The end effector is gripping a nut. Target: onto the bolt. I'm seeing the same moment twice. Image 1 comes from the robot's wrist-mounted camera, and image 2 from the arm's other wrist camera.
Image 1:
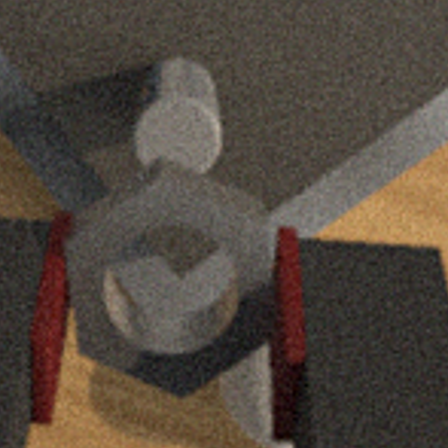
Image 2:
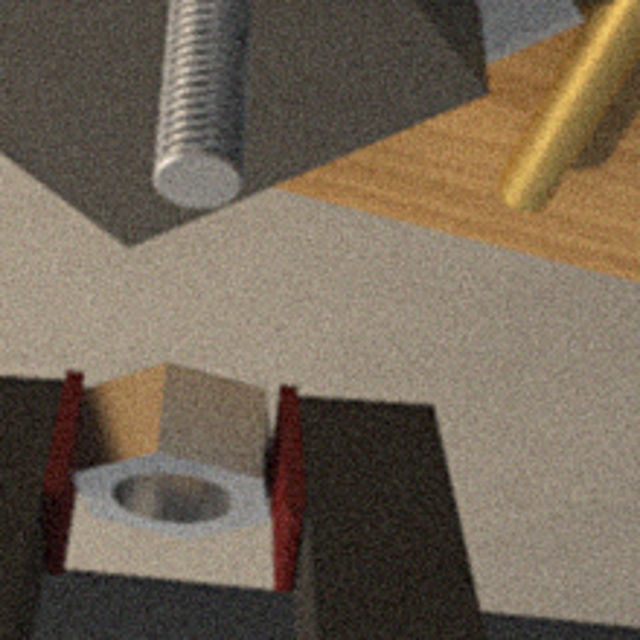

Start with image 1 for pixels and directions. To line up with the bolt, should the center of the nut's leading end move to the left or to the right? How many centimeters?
0.02 cm right
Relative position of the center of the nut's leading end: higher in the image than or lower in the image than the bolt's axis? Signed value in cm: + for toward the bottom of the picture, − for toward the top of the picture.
+0.49
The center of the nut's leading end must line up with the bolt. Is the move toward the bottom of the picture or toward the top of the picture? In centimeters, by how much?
0.49 cm up
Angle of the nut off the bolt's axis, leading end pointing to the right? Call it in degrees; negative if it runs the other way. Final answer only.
-0.8
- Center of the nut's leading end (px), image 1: [171, 259]
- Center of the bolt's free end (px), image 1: [176, 140]
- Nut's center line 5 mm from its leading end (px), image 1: [171, 277]
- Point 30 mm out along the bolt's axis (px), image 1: [173, 204]
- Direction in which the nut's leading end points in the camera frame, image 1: [0.04, -0.20, 0.98]
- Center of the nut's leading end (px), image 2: [180, 411]
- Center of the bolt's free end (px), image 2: [198, 182]
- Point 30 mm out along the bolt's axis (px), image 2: [180, 434]
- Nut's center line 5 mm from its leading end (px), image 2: [175, 462]
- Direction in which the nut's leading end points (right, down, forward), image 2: [0.10, -0.84, 0.53]
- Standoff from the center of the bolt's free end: 3.01 cm
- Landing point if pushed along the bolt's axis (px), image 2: [199, 153]
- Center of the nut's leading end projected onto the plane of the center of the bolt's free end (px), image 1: [174, 183]
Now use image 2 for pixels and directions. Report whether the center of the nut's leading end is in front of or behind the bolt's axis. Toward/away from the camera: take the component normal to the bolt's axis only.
In front
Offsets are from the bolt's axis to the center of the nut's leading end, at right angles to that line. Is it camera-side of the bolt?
Yes.
